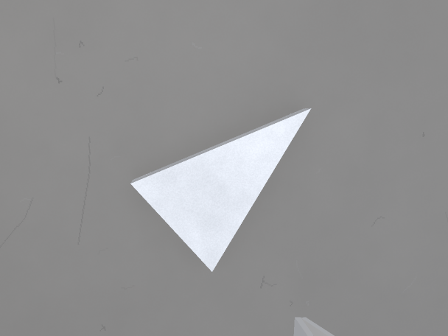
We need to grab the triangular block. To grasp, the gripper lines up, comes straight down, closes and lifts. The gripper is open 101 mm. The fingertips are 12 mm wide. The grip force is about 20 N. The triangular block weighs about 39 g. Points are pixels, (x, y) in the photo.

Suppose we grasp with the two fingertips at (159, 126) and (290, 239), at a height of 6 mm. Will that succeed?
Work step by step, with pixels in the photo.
Way in: clear.
The fingers overlap it by 6 mm from their tips.
Width at the pads: 46 mm
Once gripped, the pads press on it about 20° from head-on.
Weight: about 39 g
Center of mass: (216, 187), 5 mm horizontally from the middle of where it's gripped
The pads can hold that.
Answer: Yes
